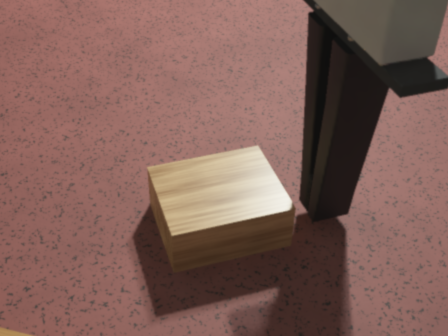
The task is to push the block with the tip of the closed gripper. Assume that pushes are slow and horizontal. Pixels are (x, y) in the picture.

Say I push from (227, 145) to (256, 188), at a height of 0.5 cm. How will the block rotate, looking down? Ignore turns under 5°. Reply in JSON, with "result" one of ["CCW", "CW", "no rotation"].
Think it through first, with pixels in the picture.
In the picture, it goes mostly down.
The center of mass is at (218, 205). Projected to the push's height, it's at (217, 217).
The push's line passes right of the center of mass.
Pushing down, right of the center of mass, turns it clockwise.
Answer: {"result": "CW"}
